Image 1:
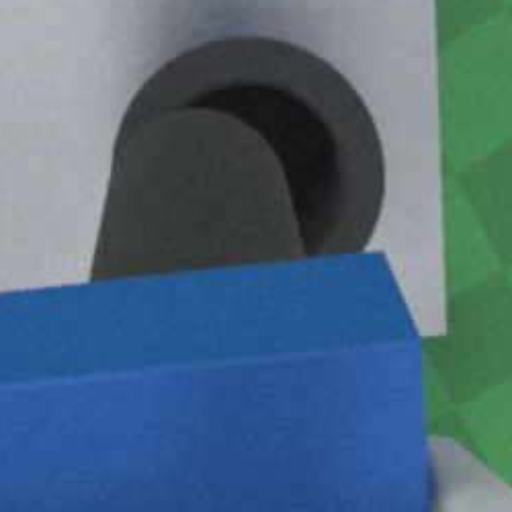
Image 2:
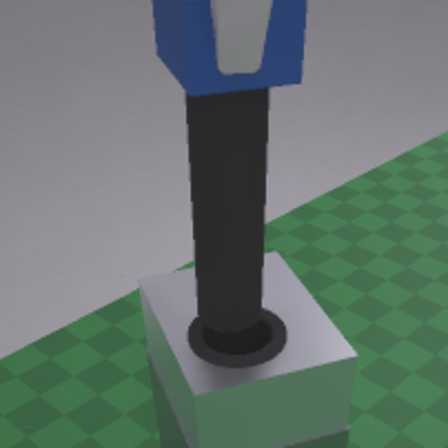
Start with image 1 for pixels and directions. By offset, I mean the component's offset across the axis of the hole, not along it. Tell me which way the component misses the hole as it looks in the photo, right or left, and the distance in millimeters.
Left, 9 millimeters
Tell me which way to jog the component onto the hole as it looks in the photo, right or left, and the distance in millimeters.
Right, 9 millimeters
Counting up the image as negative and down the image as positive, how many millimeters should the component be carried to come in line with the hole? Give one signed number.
-1 mm
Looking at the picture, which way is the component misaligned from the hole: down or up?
Down
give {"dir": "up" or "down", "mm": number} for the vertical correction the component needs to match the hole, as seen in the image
{"dir": "up", "mm": 1}
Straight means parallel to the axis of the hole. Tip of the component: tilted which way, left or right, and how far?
2.0° to the left
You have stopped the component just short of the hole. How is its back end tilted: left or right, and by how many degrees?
Right, 2.0°
